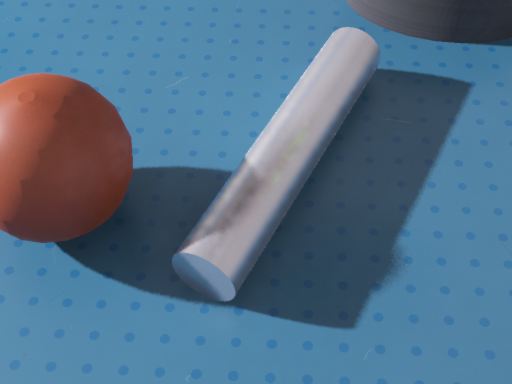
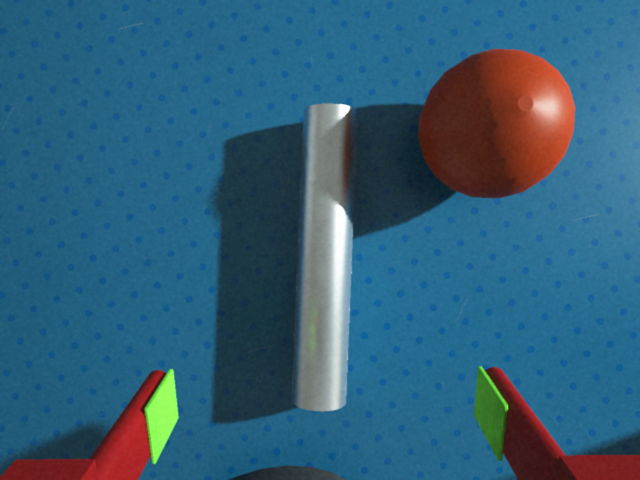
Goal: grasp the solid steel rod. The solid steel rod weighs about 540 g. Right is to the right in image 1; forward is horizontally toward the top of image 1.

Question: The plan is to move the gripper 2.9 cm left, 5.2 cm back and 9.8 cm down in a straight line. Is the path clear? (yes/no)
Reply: no
